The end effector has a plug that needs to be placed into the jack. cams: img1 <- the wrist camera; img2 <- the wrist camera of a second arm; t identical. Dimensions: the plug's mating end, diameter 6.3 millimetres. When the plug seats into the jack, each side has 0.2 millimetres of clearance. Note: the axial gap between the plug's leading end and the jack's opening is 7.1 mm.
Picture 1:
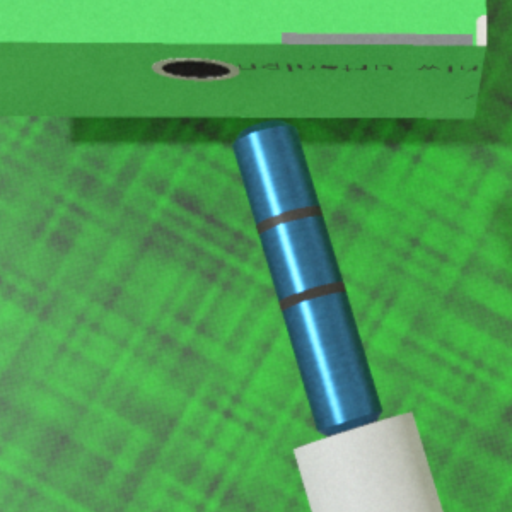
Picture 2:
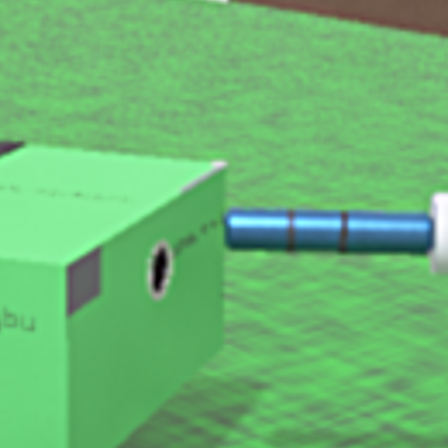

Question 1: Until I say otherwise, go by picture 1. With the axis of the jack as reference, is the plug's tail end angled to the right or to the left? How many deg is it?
Right, 17°
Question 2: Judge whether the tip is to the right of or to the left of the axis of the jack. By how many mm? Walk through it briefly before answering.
Tip at [261, 128], jack at [196, 69]
Gap along the axis ≈ 7.1 mm
Pushed straight in, it lands at [263, 56]
Its miss has a component of 66.8 px to the right
Scale that way ≈ 10.37 px/mm
Offset = 66.8 / 10.37 = 6.4 mm
=> Right, 6.4 mm
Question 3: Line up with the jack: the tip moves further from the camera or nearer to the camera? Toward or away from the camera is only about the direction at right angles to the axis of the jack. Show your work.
Picture 1: tip at [261, 128], jack at [196, 69]
Picture 2: tip at [224, 229], jack at [159, 270]
Let g be the gap along the axis, d the offset away from picture 1's camera, and s the offset to the right in picture 1
s ≈ 6.4 mm
In picture 1 it looks 5.3 mm out along the axis: 0.97 g + 0.26 d - 0.01 s = 5.3
In picture 2 it looks -6.9 mm across the axis (down is positive): 0.99 d - 0.16 s = -6.9
Solving: g = 7.1 mm, d = -5.9 mm
=> Further
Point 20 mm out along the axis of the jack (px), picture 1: [190, 268]
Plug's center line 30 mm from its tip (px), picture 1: [353, 430]
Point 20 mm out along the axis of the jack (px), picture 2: [294, 285]
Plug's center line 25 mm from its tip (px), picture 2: [398, 233]
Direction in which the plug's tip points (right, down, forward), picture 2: [-1.00, -0.02, -0.01]
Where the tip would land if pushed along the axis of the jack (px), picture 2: [177, 224]
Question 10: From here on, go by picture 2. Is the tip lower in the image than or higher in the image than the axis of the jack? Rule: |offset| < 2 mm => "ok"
Higher
